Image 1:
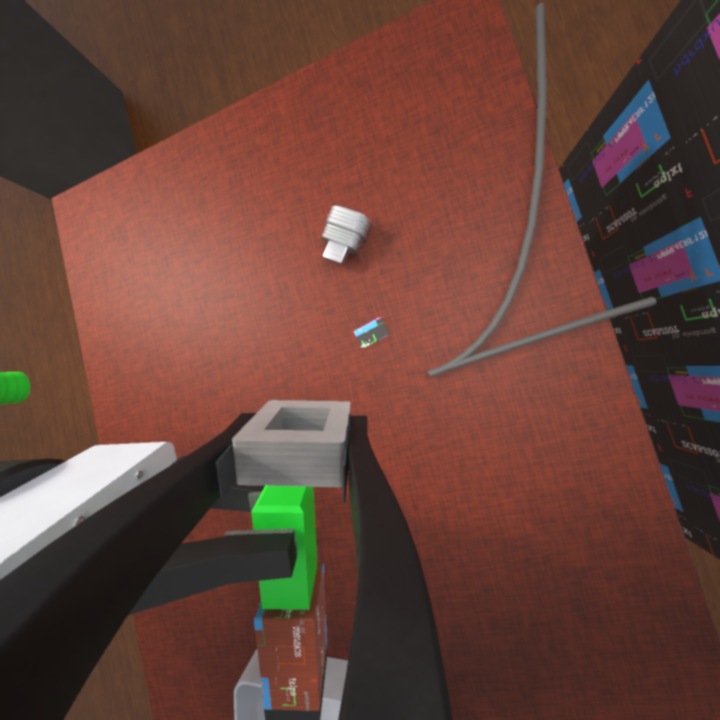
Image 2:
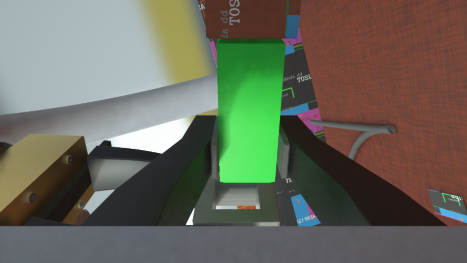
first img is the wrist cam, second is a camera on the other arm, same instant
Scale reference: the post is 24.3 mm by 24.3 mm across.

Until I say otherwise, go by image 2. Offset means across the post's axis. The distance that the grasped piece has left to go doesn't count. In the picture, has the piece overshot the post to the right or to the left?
It has overshot to the left.
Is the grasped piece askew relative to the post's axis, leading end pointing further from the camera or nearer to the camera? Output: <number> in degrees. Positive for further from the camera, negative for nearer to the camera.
-1
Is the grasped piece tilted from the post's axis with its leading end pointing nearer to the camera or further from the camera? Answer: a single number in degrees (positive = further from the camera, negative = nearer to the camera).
-1
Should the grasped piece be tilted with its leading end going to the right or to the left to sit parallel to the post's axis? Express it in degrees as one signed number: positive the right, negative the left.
1
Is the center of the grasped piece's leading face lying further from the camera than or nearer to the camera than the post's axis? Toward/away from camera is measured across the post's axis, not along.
further
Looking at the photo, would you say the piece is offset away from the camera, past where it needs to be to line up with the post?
Yes
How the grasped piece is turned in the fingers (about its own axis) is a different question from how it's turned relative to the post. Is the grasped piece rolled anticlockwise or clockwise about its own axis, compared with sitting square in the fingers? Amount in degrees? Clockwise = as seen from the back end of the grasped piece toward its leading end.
0°
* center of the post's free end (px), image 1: [284, 490]
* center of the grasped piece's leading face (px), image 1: [301, 456]
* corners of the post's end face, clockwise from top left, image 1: [271, 477], [308, 478], [299, 505], [257, 505]
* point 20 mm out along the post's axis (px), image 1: [281, 455]
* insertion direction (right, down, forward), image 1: [0.00, 0.97, 0.22]
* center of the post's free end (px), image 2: [246, 170]
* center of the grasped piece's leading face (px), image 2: [235, 193]
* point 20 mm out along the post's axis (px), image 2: [245, 202]
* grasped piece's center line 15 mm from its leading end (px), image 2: [236, 214]
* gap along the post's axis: 22.8 mm
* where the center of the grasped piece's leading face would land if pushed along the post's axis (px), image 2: [236, 158]
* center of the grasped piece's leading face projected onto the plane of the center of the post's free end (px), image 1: [304, 497]
